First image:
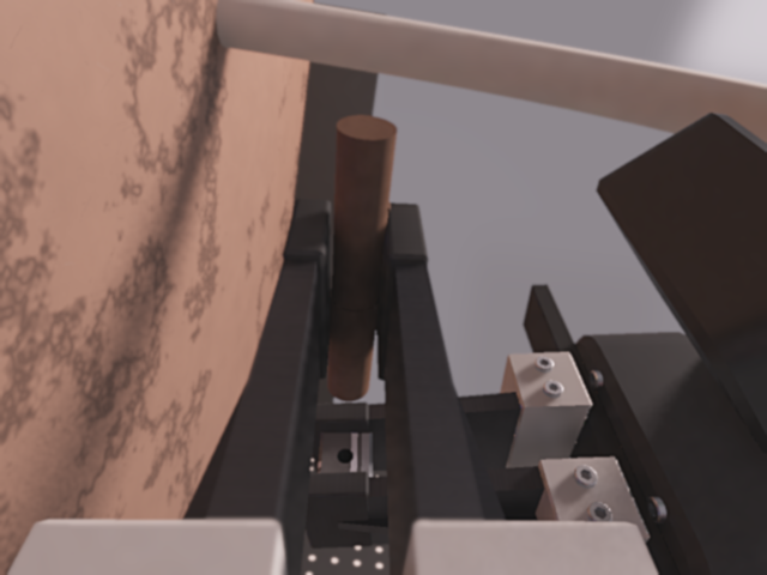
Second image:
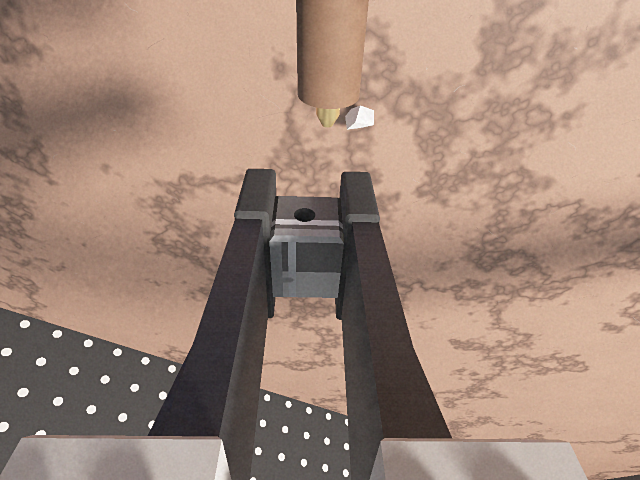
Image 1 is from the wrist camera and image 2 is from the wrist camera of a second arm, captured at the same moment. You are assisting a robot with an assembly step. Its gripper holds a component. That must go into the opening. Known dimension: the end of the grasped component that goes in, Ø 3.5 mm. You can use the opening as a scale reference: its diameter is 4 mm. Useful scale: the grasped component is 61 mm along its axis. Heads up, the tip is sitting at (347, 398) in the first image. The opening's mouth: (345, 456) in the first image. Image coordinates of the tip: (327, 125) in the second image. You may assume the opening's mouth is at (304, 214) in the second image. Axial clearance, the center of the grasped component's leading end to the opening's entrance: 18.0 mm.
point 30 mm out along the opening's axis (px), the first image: (347, 373)
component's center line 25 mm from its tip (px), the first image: (353, 316)
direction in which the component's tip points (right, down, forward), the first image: [-0.09, 0.76, 0.65]
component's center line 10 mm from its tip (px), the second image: (330, 57)
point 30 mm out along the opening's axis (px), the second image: (308, 39)
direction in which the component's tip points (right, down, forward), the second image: [-0.02, 0.70, 0.71]
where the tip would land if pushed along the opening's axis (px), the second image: (321, 215)
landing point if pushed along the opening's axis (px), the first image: (346, 444)
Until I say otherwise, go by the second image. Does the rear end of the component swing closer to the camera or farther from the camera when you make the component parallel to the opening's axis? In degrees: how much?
2° farther
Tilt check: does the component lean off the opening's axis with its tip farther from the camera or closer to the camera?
farther
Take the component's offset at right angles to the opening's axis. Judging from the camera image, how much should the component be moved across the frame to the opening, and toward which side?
3.2 mm toward the left
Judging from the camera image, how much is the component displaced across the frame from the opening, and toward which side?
3.2 mm toward the right
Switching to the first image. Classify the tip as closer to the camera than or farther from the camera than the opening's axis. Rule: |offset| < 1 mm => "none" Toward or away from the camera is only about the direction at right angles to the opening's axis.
farther
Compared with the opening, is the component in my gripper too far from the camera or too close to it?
It's too far from the camera.
